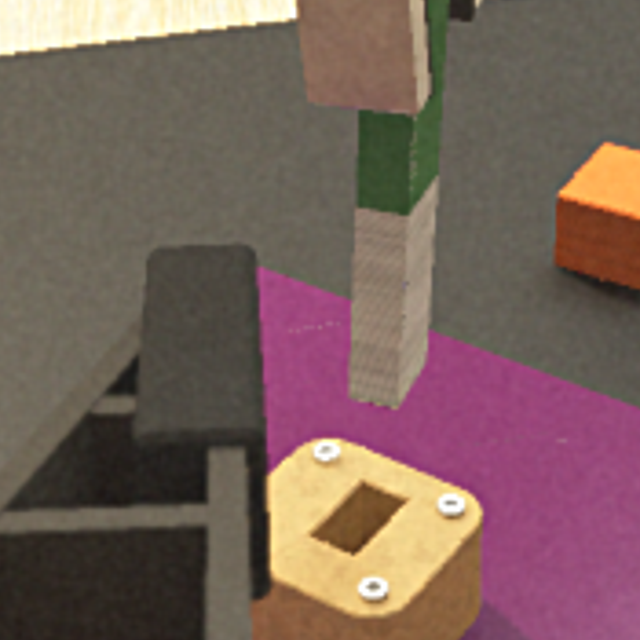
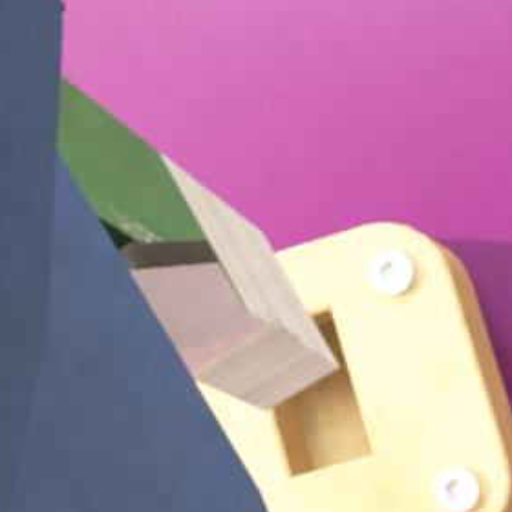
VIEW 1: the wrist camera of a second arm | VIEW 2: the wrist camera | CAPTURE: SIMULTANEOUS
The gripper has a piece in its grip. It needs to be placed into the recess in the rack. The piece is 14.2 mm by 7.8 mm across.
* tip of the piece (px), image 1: [387, 382]
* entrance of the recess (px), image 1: [359, 517]
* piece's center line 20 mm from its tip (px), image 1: [393, 268]
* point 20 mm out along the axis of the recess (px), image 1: [355, 421]
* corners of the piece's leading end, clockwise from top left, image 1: [380, 356], [422, 365], [395, 409], [352, 399]
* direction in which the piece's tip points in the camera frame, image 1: [0.00, 0.84, 0.54]
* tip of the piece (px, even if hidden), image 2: [265, 322]
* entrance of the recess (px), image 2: [311, 393]
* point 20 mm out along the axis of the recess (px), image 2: [271, 392]
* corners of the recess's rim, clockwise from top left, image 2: [250, 333], [330, 309], [373, 454], [291, 477]
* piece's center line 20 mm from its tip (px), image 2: [204, 284]
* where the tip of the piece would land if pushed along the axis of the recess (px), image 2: [314, 331]
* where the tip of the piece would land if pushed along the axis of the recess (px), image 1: [390, 500]
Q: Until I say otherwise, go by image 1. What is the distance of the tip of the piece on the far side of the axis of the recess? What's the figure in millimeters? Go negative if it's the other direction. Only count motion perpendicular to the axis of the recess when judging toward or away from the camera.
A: 3.6
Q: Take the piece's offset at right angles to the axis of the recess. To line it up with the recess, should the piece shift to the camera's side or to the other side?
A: the camera's side
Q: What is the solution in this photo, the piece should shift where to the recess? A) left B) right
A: A
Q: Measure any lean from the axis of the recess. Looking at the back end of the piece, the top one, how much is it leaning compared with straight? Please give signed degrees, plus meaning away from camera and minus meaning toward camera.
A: +6°
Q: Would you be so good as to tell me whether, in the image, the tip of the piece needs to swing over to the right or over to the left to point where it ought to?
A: It needs to swing 4° over to the right.
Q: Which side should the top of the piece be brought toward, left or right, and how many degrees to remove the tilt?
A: Left, 4°
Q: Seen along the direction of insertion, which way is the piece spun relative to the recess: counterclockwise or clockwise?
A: It's spun counterclockwise.
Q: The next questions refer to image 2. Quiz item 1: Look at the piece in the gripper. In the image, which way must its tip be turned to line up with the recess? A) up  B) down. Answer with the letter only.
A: A
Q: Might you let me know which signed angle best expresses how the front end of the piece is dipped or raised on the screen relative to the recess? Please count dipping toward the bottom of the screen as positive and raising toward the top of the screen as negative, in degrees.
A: +7°
